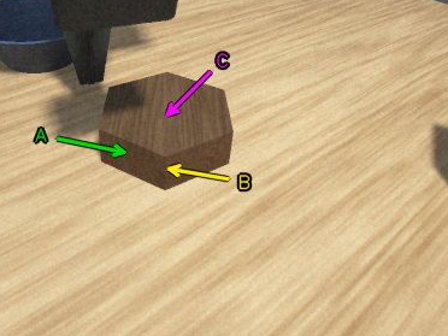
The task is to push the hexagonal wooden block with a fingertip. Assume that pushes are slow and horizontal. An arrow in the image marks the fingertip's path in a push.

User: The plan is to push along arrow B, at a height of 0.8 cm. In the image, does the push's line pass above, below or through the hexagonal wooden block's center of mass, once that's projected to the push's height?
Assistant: Below it

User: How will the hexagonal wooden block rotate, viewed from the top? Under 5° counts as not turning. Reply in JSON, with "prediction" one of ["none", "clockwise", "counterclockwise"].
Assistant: {"prediction": "clockwise"}
